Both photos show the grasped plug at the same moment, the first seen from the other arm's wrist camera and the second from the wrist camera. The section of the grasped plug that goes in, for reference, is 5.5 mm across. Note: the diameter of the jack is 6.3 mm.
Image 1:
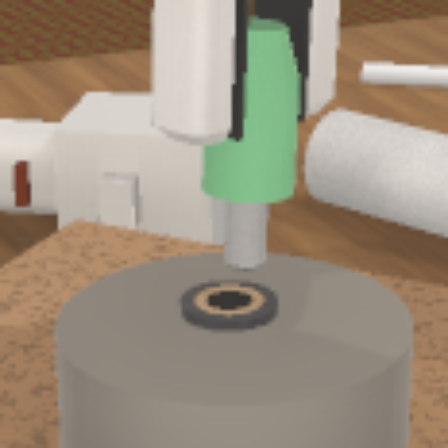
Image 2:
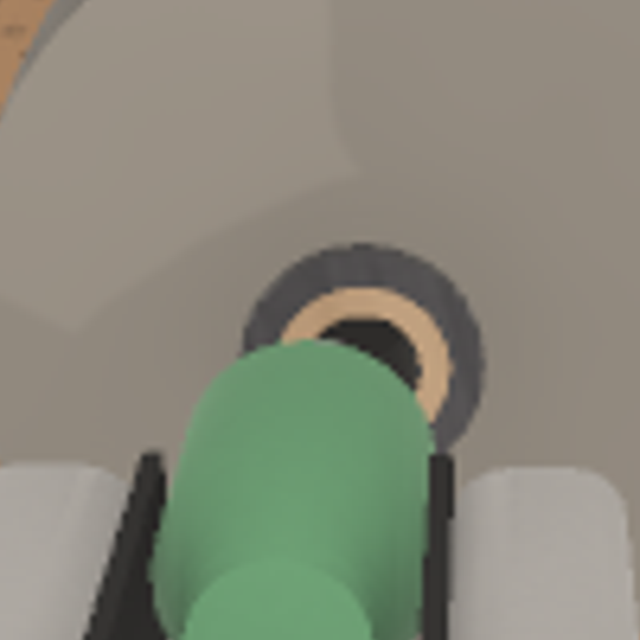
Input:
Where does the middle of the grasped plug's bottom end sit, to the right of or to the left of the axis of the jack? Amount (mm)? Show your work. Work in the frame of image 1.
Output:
Tip at (244, 265), jack at (229, 300)
Gap along the axis ≈ 4.6 mm
Pushed straight in, it lands at (244, 296)
Its miss has a component of 15.3 px to the right
Scale that way ≈ 7.46 px/mm
Offset = 15.3 / 7.46 = 2.1 mm
So: right, 2.1 mm

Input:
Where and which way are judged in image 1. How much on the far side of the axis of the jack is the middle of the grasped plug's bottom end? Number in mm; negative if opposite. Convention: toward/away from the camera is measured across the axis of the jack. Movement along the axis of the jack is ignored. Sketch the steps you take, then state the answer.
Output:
Image 1: tip at (244, 265), jack at (229, 300)
Image 2: tip at (322, 383), jack at (362, 370)
Let g be the gap along the axis, d the offset away from image 1's camera, and s the offset to the right in image 1
s ≈ 2.1 mm
In image 1 it looks 4.6 mm out along the axis: 0.91 g + 0.42 d = 4.6
In image 2 it looks -2.1 mm across the axis (right is positive): -0.8 d - 0.6 s = -2.1
Solving: g = 4.6 mm, d = 1.0 mm
So: 1.0

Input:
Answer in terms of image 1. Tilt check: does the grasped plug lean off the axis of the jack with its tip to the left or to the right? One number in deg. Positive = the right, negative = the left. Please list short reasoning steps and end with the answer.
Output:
Tip at (244, 265)
30 mm back along its center line: (254, 49)
If it were straight, that would be at (244, 51)
The difference has a component of 9.7 px to the right
At about 7.91 px/mm, that's 9.7 / 7.91 = 1.2 mm
Its tail end leans asin(1.2 / 30) = 2° that way, so its tip points to the left
So: -2

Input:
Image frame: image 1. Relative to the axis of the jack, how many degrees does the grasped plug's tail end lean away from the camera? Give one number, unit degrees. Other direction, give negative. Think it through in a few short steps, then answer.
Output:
If it were straight, the grasped plug would be seen about 66° from end-on
It's seen about 69° from end-on
Its tail end leans 69 - 66 = 3° further from the camera, so its tip points nearer to the camera
So: 3

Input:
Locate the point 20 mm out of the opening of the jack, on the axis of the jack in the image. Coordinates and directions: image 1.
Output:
(228, 161)

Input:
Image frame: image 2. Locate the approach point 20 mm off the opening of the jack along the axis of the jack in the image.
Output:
(369, 510)

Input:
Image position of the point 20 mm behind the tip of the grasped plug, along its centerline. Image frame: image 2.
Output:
(298, 528)

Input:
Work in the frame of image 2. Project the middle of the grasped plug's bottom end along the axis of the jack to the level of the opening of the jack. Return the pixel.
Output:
(322, 354)
